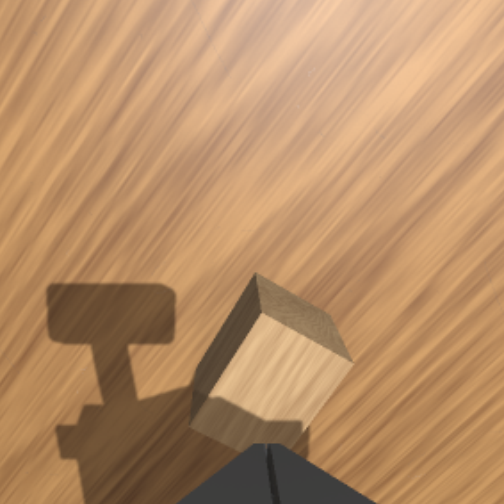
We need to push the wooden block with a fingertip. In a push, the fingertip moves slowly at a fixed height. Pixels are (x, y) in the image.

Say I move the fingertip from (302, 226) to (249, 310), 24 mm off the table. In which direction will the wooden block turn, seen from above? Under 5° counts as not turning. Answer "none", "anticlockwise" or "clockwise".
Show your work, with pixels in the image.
In the image, it goes mostly down.
The center of mass is at (264, 366). Projected to the push's height, it's at (264, 360).
The push's line passes left of the center of mass.
Pushing down, left of the center of mass, turns it counterclockwise.
Answer: anticlockwise
